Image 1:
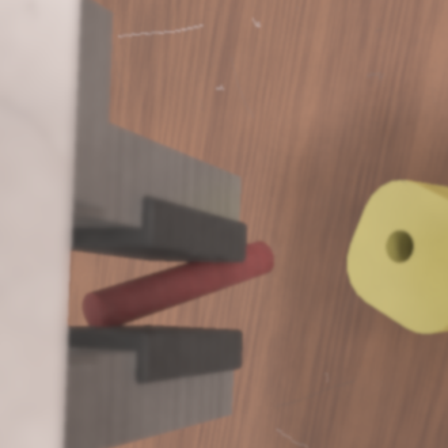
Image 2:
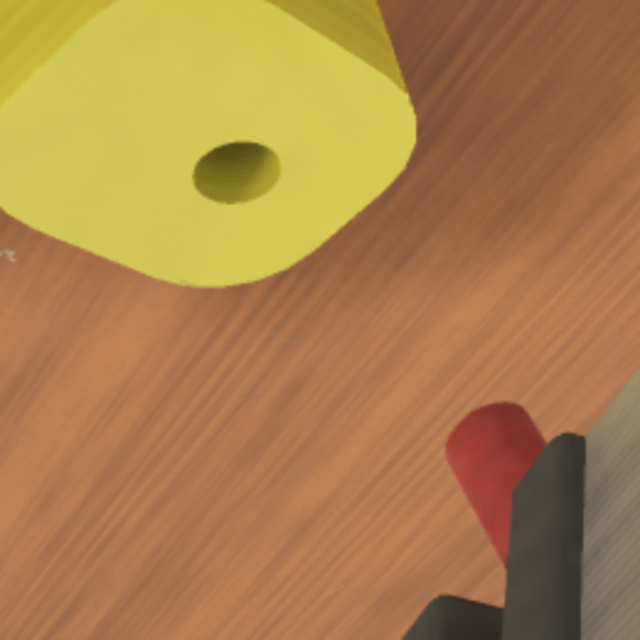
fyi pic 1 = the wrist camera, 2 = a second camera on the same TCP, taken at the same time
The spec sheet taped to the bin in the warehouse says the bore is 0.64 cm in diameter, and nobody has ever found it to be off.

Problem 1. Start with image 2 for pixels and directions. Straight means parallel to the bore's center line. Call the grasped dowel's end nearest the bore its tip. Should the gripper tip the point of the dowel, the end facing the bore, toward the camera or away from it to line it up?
Toward the camera
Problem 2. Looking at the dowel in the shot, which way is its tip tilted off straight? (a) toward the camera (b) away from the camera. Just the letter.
b
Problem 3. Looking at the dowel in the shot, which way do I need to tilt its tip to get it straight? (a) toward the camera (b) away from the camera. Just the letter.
a
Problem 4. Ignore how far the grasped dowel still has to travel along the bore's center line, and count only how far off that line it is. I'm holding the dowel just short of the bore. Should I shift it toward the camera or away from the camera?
I should shift it toward the camera.
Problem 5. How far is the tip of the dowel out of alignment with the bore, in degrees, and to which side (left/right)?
9.0 degrees, left
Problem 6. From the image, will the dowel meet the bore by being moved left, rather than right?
Yes
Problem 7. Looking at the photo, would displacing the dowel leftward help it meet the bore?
Yes
